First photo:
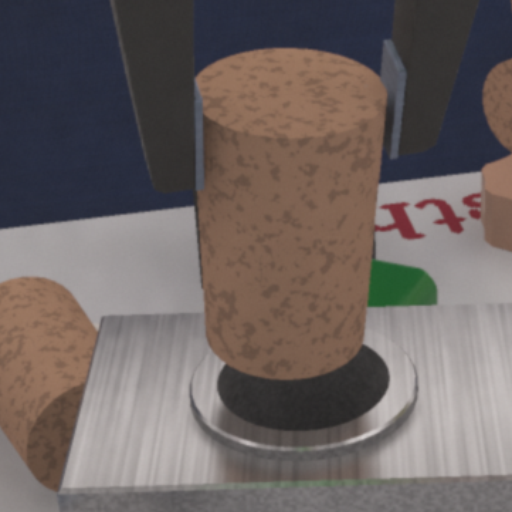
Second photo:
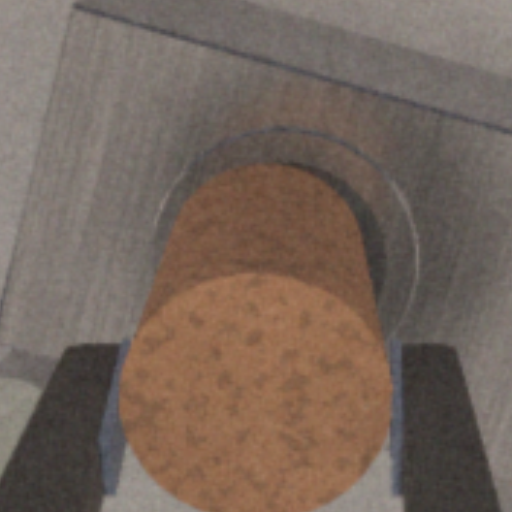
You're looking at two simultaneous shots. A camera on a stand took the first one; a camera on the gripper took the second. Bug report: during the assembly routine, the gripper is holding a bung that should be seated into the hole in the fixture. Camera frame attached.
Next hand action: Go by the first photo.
Swing the bung's back end 4° left and 4° away from the camera, pivoting on its leading end. Move the bung 2 mm right and 2 mm toward the camera. Then guide it straight in.
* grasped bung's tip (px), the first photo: (285,330)
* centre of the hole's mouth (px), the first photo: (303,379)
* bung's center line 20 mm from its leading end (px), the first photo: (287,218)
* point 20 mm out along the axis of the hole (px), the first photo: (297,265)
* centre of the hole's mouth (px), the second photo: (284,261)
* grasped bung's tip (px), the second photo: (266,256)
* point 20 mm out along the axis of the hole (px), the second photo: (273,310)
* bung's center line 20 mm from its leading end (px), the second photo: (261,319)
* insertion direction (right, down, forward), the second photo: [0.00, -0.25, 0.97]
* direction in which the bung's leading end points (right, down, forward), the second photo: [-0.04, -0.32, 0.95]
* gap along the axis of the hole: 7 mm
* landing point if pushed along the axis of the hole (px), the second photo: (270,240)
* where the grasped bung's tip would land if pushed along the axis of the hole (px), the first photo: (287,371)
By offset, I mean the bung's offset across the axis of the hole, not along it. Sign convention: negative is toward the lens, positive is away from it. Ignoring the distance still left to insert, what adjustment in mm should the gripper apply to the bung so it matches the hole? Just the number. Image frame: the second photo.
2
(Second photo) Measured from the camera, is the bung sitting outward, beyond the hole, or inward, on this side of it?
Inward
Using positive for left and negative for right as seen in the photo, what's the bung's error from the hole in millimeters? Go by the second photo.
+2 mm
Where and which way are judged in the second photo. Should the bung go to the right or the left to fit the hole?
It should go to the right.
